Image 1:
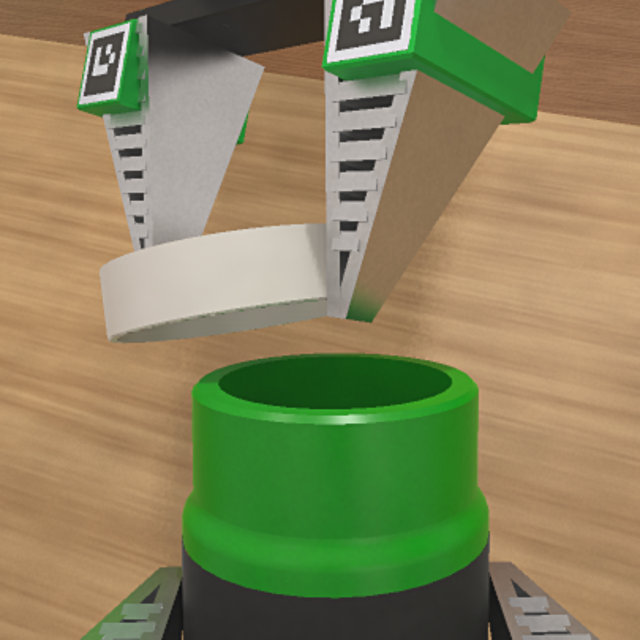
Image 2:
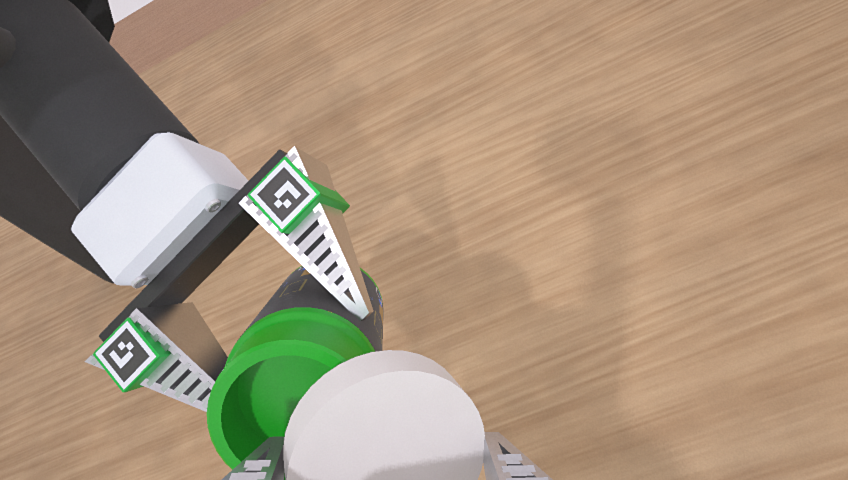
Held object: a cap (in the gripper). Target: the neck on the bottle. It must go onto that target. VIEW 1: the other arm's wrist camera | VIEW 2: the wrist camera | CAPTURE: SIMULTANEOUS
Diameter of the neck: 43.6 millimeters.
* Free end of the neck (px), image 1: (335, 379)
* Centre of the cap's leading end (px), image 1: (249, 321)
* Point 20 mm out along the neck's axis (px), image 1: (335, 249)
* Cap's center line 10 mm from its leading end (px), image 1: (241, 265)
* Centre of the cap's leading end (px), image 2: (380, 437)
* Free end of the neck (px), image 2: (290, 419)
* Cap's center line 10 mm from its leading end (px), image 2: (390, 461)
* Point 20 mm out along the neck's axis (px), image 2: (273, 465)
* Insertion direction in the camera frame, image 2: [-0.07, -0.17, 0.98]
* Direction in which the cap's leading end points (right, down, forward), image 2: [-0.32, -0.20, 0.92]
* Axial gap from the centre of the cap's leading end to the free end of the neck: 6 mm
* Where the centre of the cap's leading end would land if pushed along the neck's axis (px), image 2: (380, 424)
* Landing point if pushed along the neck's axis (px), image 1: (250, 356)
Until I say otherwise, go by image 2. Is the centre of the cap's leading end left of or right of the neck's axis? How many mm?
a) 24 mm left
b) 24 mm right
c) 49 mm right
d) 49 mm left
b
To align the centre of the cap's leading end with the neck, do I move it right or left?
Left
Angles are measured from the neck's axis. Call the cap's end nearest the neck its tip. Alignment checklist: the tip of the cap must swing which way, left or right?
right
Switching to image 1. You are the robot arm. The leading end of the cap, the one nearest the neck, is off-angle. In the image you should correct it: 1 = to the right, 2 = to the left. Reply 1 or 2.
2
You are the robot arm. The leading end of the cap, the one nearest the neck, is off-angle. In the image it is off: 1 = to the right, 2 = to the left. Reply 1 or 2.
1
